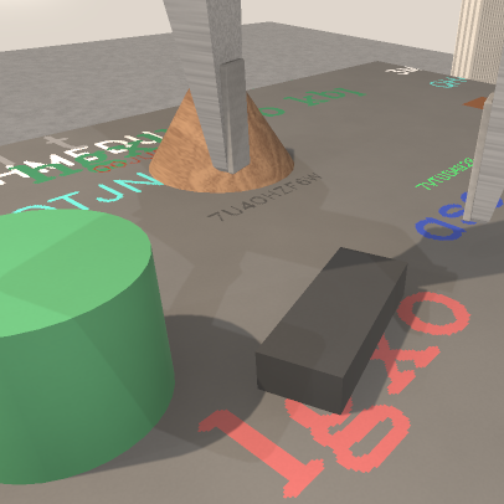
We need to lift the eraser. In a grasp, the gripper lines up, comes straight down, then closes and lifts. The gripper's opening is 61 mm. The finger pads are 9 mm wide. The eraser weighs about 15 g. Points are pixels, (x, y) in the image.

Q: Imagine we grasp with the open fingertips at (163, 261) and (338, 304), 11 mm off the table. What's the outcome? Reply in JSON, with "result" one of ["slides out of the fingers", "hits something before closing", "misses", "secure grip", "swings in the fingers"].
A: {"result": "hits something before closing"}
